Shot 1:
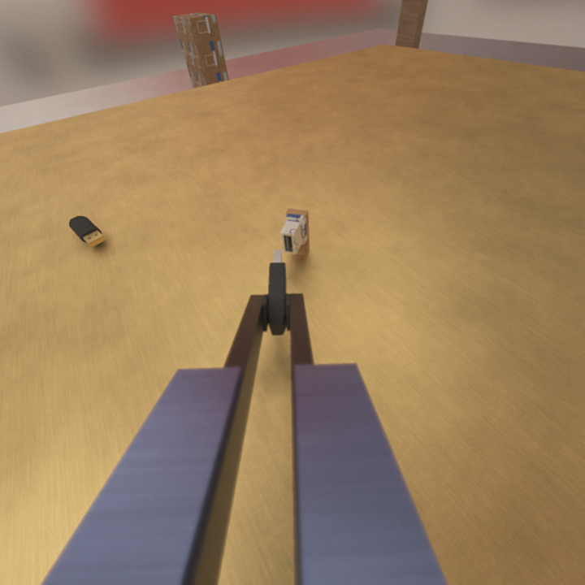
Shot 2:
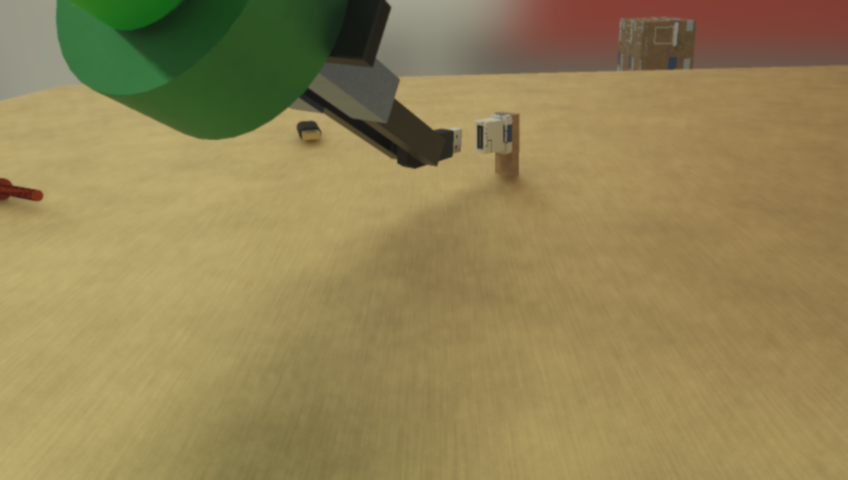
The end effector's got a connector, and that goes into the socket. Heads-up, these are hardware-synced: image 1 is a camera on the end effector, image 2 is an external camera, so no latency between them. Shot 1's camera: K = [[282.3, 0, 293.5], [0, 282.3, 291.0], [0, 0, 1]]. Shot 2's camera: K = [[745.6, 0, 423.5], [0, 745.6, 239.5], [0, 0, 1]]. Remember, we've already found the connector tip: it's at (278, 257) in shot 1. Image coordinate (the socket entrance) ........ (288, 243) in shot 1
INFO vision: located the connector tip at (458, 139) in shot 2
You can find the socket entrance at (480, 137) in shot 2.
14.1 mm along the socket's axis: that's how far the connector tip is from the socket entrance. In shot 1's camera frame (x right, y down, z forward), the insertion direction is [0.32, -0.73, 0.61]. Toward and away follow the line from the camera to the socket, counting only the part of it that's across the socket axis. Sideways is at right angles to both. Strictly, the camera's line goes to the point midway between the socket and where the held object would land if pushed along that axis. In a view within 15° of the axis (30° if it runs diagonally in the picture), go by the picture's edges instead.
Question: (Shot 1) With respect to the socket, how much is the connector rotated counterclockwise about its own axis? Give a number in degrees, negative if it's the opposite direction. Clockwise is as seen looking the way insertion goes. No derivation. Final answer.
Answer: -3
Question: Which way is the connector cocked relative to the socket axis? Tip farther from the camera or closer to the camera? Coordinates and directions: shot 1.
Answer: Farther
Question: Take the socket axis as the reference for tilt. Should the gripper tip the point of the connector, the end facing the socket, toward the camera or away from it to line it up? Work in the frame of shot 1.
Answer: Toward the camera
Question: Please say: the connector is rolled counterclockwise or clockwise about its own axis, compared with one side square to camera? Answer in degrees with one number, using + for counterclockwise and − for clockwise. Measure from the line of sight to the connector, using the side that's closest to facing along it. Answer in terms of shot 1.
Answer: 4
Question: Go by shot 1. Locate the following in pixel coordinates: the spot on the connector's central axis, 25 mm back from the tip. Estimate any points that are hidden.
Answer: (277, 287)
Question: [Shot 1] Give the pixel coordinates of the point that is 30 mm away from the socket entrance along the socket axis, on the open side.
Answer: (270, 277)
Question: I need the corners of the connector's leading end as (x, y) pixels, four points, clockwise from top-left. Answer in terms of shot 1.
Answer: (273, 249), (281, 249), (282, 265), (274, 265)
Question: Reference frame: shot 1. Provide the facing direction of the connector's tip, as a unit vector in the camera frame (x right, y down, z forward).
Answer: [-0.03, -0.73, 0.69]
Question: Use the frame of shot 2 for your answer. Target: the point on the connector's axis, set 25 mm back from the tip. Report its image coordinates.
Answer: (433, 146)
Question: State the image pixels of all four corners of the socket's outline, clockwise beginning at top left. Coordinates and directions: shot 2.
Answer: (476, 124), (483, 125), (483, 150), (476, 148)
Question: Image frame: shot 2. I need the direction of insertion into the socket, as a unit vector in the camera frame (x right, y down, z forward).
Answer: [0.79, -0.21, 0.58]
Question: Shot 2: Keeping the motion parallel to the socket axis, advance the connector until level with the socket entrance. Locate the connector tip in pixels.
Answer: (478, 135)
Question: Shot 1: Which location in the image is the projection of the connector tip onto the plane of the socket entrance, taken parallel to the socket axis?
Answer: (286, 242)
